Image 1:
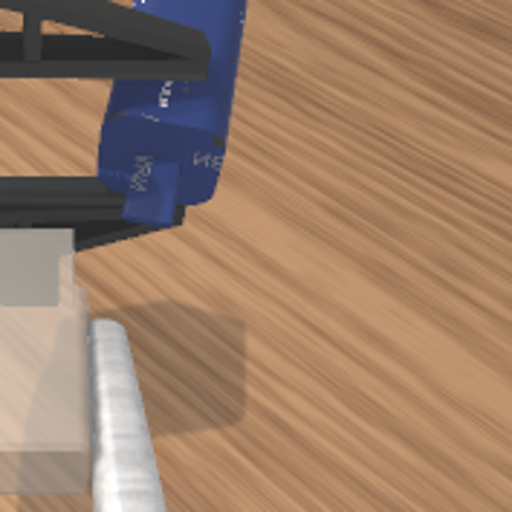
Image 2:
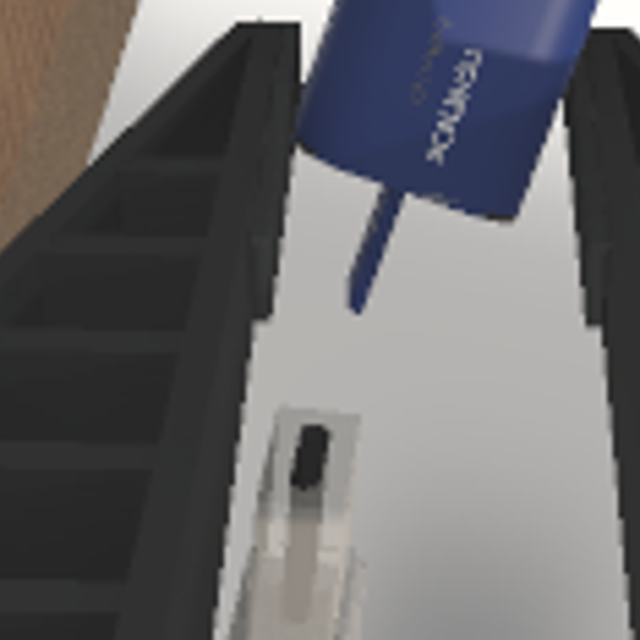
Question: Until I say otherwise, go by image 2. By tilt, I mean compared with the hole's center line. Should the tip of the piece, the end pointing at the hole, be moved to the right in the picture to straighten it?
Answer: Yes

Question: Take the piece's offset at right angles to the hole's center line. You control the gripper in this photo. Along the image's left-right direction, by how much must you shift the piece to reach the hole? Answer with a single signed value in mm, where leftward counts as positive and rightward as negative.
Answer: +2 mm

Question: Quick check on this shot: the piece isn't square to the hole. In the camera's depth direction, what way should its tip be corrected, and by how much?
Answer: Away from the camera, 12°

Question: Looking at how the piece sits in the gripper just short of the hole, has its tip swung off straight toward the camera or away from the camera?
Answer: Its tip has swung 12° toward the camera.

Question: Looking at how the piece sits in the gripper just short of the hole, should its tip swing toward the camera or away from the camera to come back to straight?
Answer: Its tip should swing 12° away from the camera.

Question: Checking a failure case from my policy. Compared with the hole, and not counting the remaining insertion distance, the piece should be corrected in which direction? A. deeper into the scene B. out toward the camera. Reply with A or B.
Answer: B

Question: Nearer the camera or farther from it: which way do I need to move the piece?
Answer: Nearer the camera.

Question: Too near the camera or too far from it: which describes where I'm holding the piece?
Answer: Too far from it.
